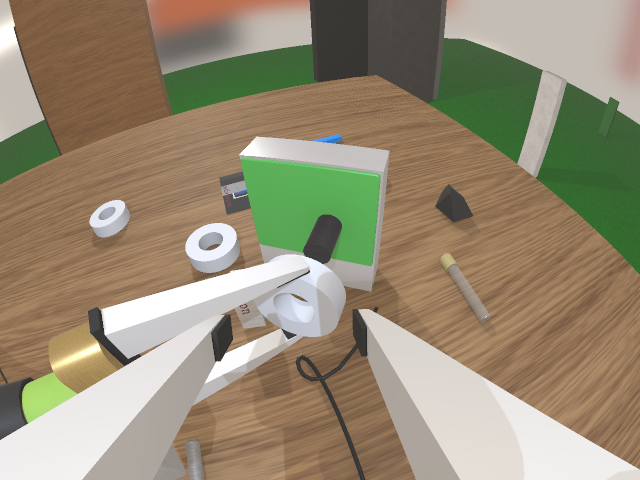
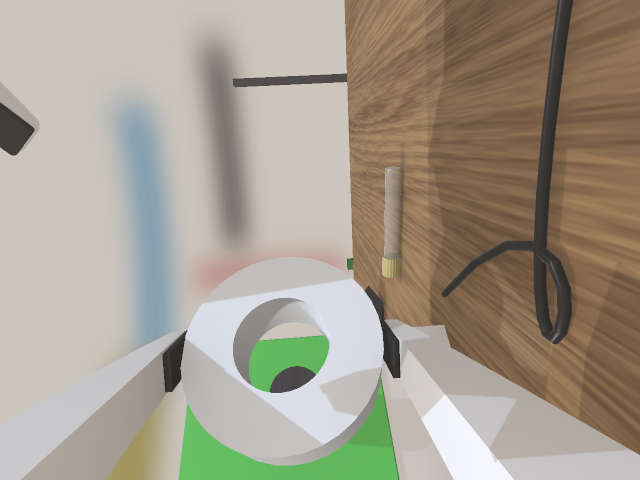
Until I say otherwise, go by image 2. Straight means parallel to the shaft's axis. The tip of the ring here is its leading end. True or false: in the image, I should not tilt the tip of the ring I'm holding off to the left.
False

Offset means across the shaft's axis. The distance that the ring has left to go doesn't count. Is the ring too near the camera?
No

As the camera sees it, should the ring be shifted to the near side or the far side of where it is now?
the near side

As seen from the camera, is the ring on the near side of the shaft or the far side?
far
